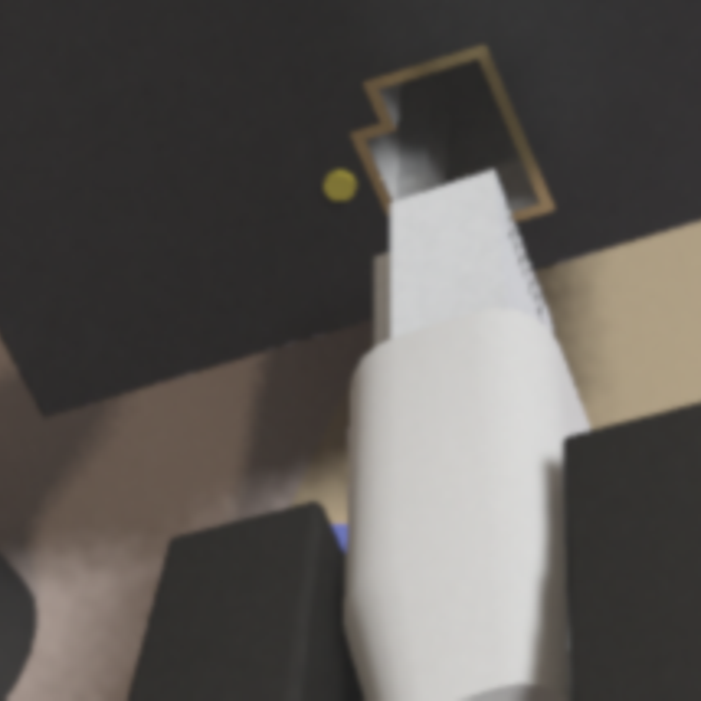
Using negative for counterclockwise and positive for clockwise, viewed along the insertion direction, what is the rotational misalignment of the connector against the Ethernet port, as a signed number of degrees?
+2.1°
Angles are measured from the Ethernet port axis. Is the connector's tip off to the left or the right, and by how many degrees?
The left, 3.7°
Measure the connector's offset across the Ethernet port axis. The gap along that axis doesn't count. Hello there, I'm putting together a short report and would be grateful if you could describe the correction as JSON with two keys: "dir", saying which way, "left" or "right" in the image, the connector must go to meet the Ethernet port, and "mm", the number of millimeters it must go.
{"dir": "left", "mm": 1.0}
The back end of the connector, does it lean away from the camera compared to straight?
No
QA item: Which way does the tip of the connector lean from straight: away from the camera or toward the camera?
The tip leans 2.5° away from the camera.
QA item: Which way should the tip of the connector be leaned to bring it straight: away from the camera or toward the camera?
The tip should be leaned 2.5° toward the camera.
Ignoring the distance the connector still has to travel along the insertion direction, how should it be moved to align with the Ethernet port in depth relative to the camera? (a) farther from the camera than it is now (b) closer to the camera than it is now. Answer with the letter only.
b
